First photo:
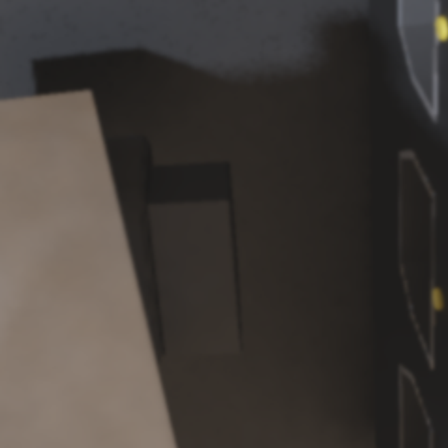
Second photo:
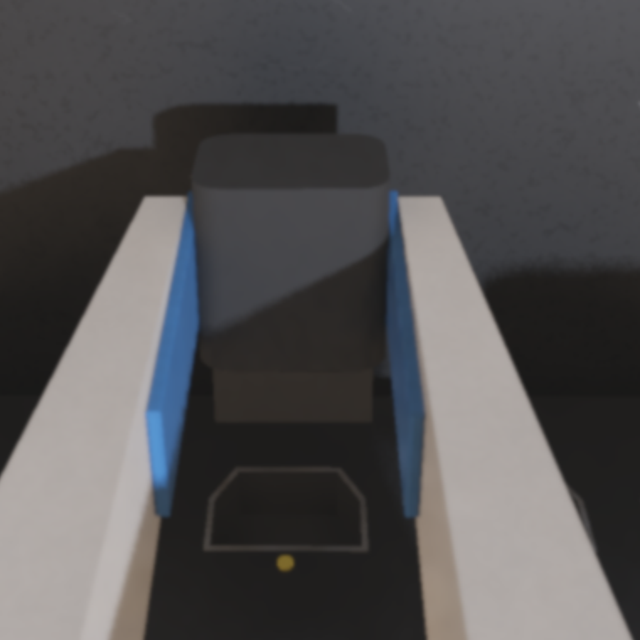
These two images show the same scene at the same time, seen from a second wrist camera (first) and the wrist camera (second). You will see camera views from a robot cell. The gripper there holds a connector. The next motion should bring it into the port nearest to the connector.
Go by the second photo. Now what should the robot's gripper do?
Swing the connector's back end 5.4° closer to the camera, pivoting on its tip. Shift the connector 1 mm left and 2 mm closer to the camera. Then guide it straight in.
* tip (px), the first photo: [235, 244]
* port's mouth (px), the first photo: [415, 245]
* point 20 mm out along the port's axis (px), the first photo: [230, 263]
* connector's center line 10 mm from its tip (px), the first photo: [145, 249]
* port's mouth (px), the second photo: [287, 507]
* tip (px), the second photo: [294, 393]
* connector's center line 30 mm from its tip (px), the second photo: [291, 190]
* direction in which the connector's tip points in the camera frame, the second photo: [0.01, 0.93, 0.37]
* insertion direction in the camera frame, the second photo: [0.01, 0.89, 0.45]
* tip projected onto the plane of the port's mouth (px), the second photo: [295, 497]
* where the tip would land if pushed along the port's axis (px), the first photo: [411, 227]
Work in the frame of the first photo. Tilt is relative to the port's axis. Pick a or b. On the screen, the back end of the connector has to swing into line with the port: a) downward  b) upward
a
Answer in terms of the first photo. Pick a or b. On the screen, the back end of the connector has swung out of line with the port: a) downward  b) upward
b
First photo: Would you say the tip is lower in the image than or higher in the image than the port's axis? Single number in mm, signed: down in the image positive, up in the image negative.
-2
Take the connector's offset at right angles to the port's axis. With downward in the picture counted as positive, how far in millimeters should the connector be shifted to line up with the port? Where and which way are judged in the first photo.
+2 mm
